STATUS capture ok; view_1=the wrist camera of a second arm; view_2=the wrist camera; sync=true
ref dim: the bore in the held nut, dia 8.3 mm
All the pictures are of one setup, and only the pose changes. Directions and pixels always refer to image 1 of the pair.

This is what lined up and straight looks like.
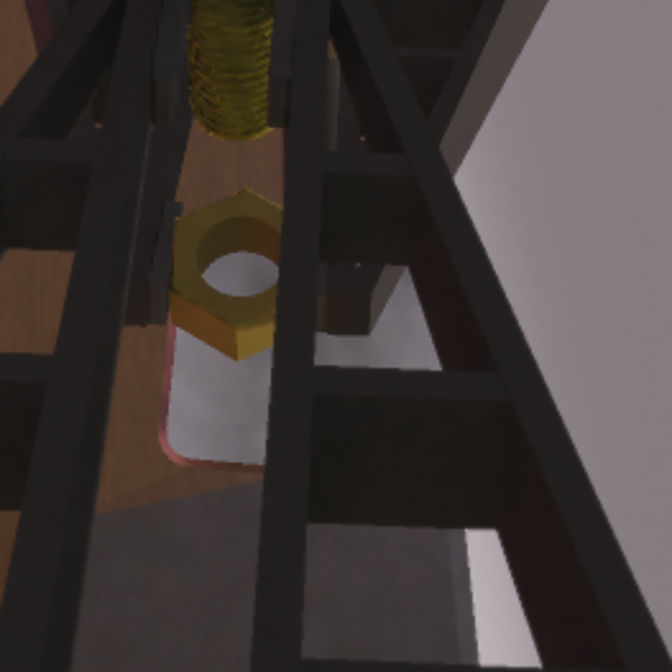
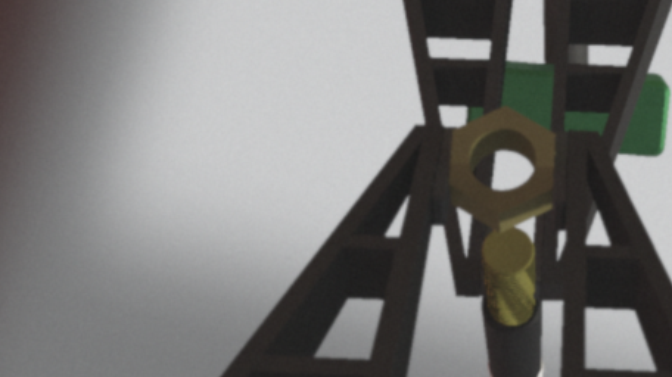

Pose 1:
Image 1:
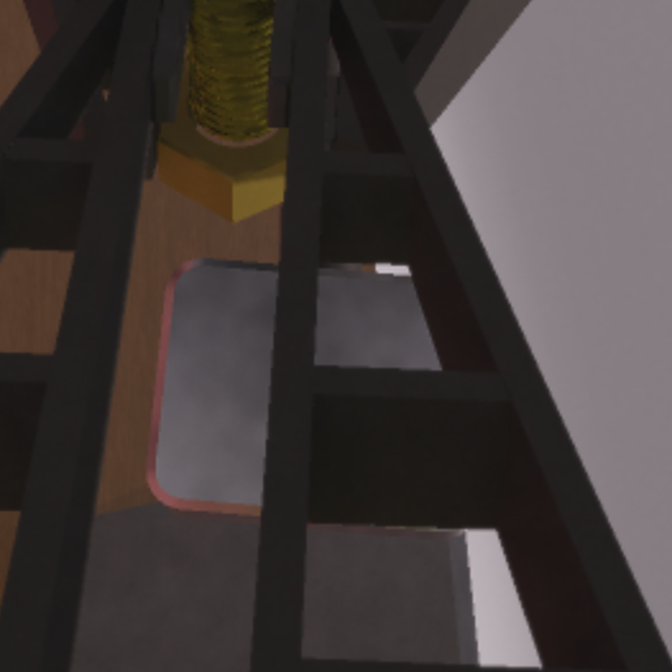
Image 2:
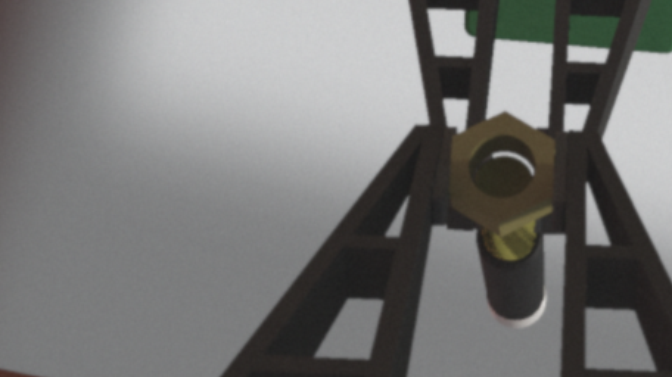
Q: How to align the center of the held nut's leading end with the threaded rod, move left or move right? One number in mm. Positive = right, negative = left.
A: 0.0
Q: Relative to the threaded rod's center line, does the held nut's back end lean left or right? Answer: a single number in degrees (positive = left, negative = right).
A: 0
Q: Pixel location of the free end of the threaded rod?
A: [238, 103]
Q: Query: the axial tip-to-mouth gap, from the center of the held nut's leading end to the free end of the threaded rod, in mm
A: 0.2 mm

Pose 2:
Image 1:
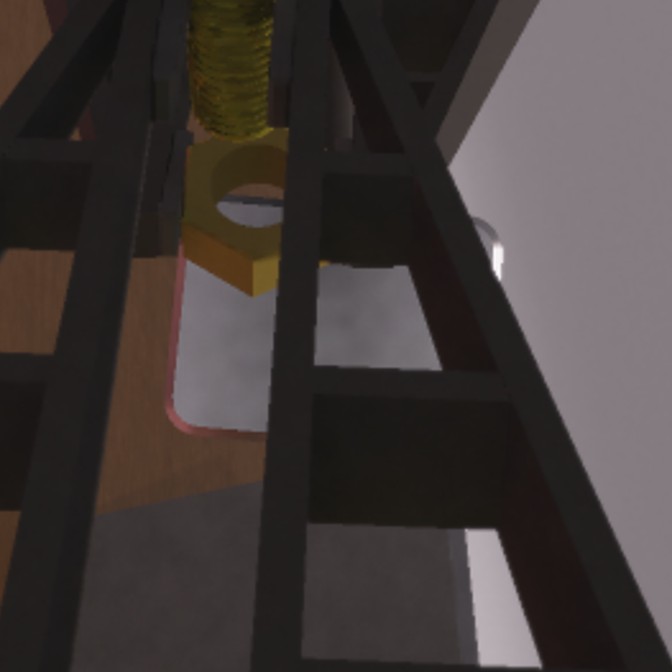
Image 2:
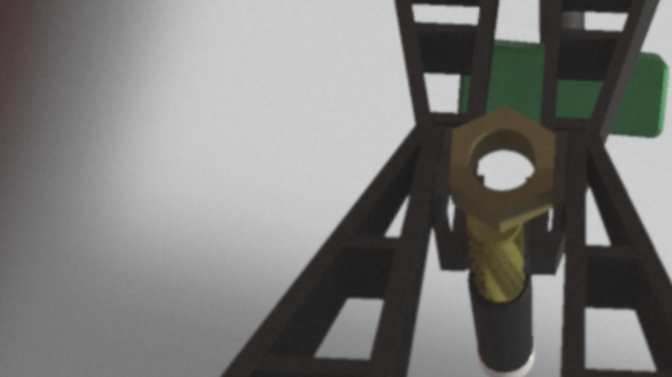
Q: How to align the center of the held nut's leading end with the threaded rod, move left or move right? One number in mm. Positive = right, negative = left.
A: -1.5
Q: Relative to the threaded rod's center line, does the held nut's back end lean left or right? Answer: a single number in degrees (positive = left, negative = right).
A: 0
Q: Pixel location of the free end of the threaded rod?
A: [238, 103]
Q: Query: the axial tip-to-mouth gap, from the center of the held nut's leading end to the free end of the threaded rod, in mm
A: 12.3 mm

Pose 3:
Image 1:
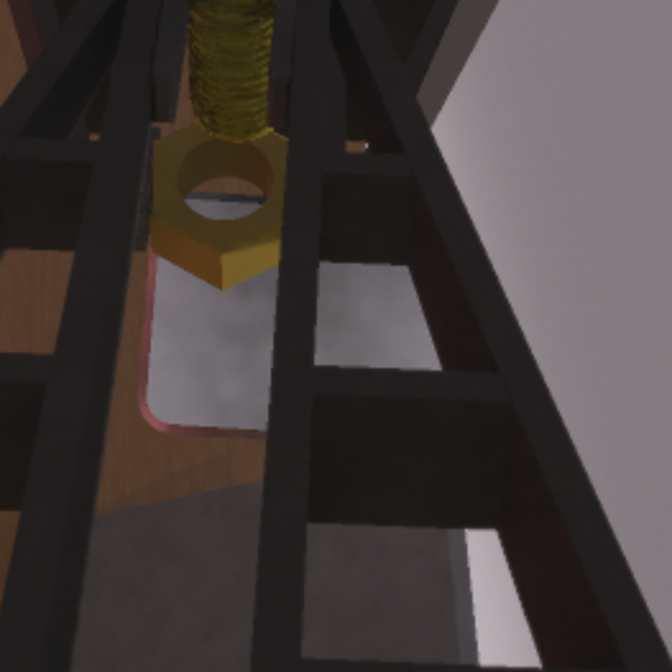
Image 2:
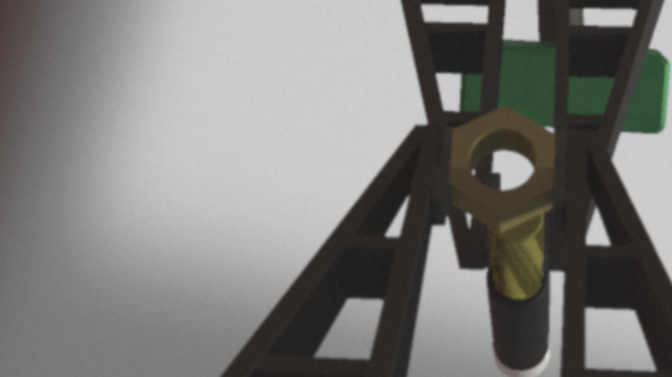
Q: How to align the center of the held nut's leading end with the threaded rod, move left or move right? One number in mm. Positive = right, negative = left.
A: 1.3
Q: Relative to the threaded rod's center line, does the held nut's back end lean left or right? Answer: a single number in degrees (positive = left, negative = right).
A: 0
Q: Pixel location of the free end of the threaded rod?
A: [238, 103]
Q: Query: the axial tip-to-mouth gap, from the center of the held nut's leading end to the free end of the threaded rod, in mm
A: 12.2 mm

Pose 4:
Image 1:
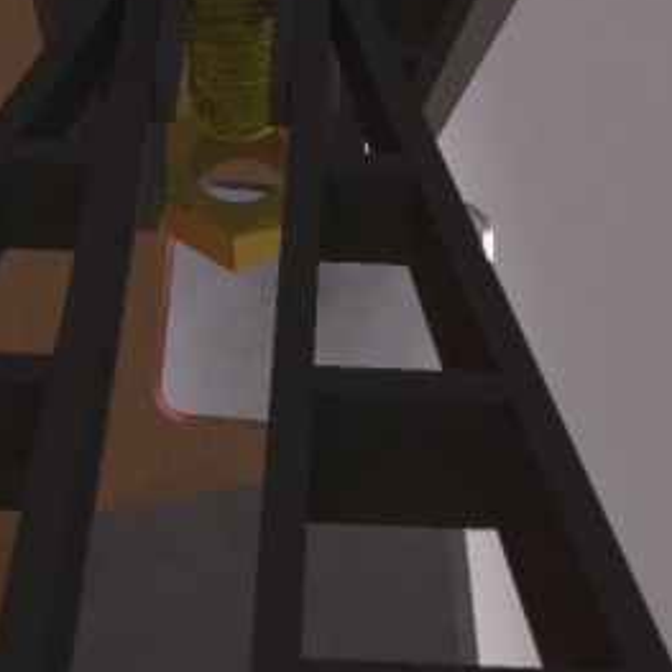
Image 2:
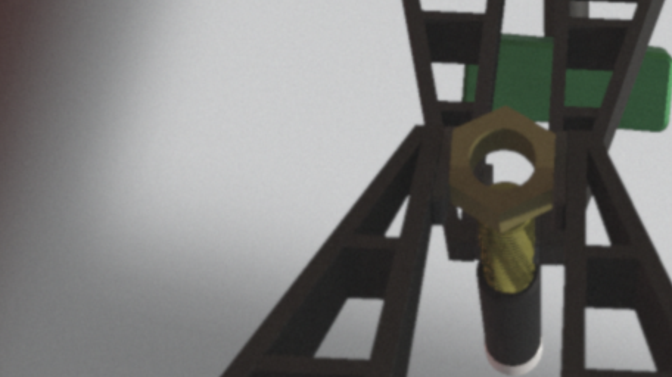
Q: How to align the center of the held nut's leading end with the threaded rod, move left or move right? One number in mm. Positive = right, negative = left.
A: 0.0
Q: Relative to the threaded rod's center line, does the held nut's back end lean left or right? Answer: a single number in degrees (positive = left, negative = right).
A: 0
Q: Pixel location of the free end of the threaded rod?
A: [238, 103]
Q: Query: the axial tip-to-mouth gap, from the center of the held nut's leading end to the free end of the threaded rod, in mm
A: 8.8 mm

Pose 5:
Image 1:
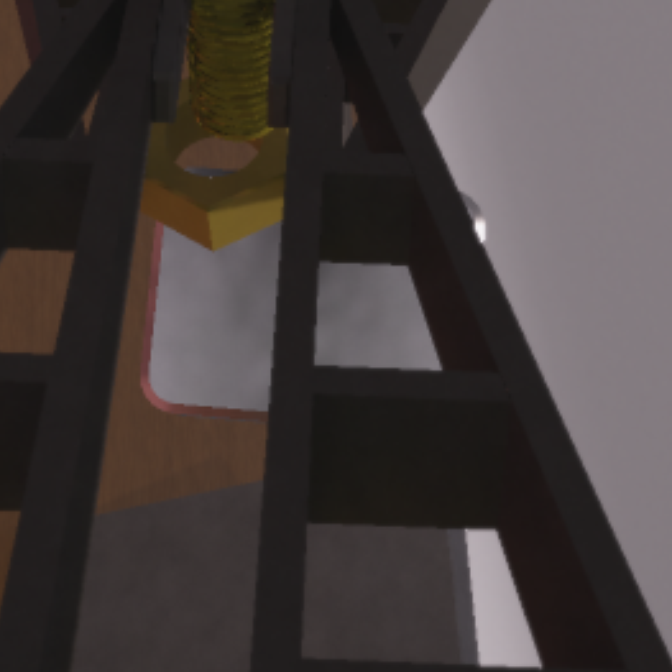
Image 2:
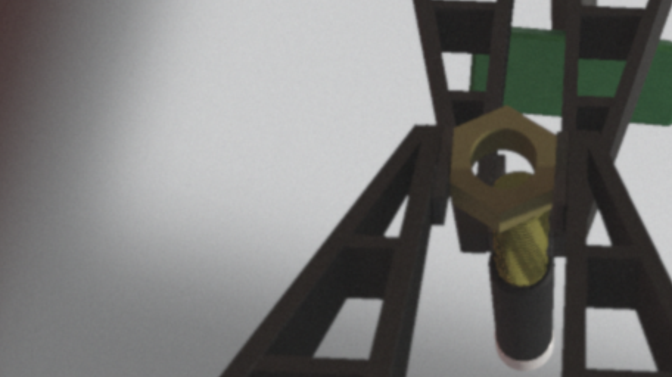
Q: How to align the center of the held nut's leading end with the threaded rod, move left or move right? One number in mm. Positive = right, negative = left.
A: 2.1
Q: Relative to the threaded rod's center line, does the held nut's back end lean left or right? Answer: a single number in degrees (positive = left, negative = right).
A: -3
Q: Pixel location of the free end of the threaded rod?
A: [238, 103]
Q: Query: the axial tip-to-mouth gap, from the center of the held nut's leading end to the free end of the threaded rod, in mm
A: 4.6 mm
